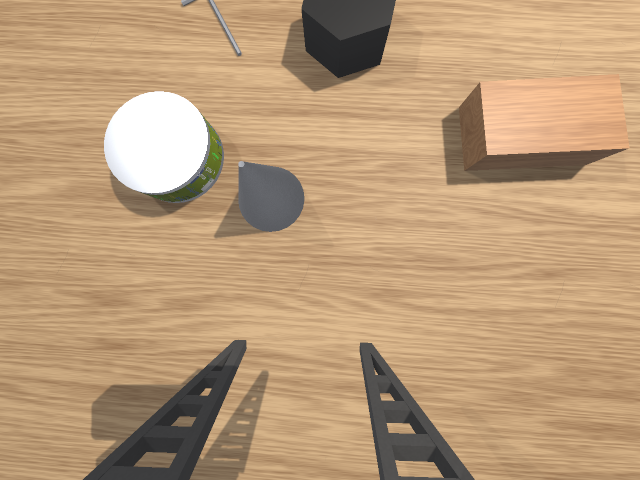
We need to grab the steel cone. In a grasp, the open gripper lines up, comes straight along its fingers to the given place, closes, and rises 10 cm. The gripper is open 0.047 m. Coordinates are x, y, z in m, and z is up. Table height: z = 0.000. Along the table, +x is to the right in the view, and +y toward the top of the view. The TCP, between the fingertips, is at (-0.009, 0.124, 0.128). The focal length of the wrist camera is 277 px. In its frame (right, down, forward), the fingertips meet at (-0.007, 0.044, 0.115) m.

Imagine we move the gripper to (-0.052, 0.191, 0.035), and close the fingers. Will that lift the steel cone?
No.

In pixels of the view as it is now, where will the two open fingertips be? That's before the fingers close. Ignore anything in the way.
(229, 219) and (290, 220)

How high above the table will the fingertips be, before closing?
0.035 m

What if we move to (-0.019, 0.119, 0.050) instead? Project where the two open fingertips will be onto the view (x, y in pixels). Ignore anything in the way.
(265, 318) and (333, 320)

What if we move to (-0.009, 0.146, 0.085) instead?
(269, 282) and (350, 283)

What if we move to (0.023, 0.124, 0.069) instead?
(326, 317) and (401, 318)

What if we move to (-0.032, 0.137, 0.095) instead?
(224, 301) and (310, 303)
